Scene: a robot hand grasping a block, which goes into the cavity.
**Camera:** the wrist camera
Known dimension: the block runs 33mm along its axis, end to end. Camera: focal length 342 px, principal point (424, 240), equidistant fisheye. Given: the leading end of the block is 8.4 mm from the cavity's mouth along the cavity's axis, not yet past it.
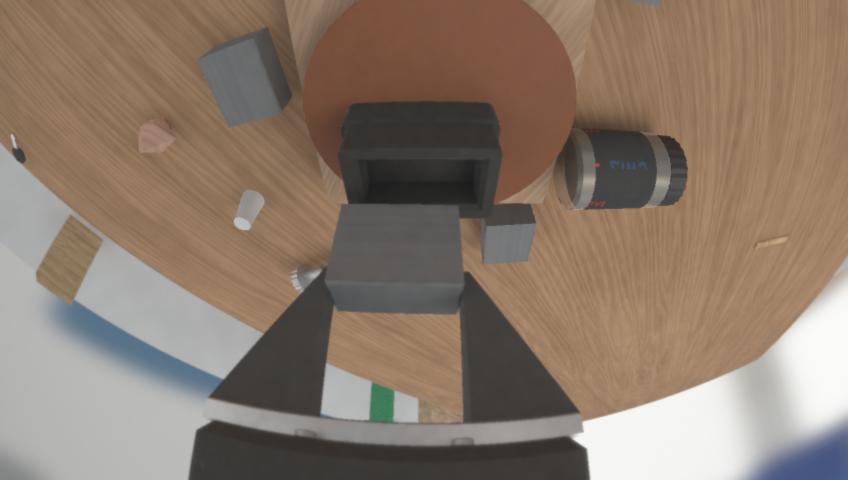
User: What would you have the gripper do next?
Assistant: Shift the block 0.0066 m right and 0.0096 m towards the camera. Then guide it straight in.

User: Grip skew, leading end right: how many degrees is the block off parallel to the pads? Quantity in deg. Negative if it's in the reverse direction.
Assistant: 0

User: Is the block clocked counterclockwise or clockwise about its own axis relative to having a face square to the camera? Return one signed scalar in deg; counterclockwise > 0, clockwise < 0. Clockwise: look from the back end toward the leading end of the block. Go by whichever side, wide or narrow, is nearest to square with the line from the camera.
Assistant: 5
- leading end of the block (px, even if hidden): (400, 221)
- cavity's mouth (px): (420, 186)
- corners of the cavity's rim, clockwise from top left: (356, 163), (483, 163), (477, 207), (364, 207)
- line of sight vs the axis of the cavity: 41°
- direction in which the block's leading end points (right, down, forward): [0.01, -0.77, 0.64]
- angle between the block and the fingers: 0°
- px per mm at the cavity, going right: 2.8
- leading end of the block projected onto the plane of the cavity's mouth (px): (401, 204)
